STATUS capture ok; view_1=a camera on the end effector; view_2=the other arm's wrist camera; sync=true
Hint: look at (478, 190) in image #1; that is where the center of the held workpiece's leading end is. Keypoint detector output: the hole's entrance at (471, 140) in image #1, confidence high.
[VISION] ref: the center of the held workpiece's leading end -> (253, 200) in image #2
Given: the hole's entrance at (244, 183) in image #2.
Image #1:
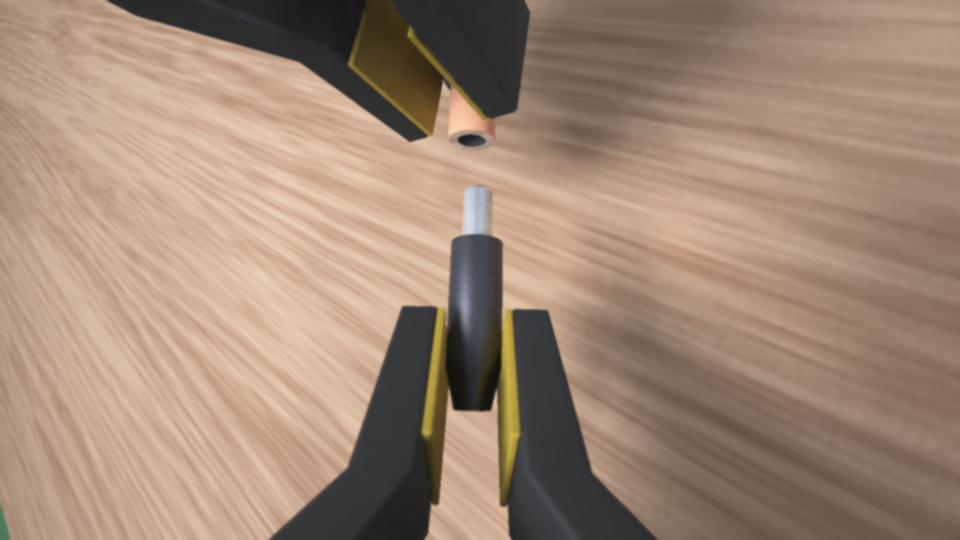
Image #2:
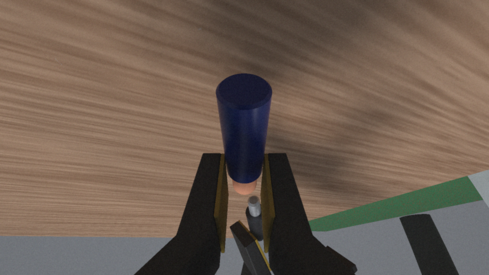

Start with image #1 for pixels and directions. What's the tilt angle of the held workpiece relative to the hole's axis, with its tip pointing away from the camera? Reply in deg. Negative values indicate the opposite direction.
10.4

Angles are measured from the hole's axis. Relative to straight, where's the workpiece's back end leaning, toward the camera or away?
It's leaning toward the camera.

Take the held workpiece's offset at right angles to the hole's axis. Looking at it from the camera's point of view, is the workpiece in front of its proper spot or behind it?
front

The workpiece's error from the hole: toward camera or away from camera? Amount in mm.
Toward camera, 4 mm.
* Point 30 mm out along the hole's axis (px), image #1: (465, 286)
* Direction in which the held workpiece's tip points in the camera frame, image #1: [0.02, -0.95, 0.30]
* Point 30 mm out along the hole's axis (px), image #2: (244, 209)
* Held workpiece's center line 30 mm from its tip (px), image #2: (258, 228)
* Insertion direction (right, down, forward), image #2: [0.00, -0.63, -0.78]
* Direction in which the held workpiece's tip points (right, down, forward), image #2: [-0.12, -0.73, -0.68]
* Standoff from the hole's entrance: 12 mm
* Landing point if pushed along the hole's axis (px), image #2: (254, 188)
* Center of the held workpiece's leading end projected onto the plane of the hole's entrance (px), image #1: (481, 131)
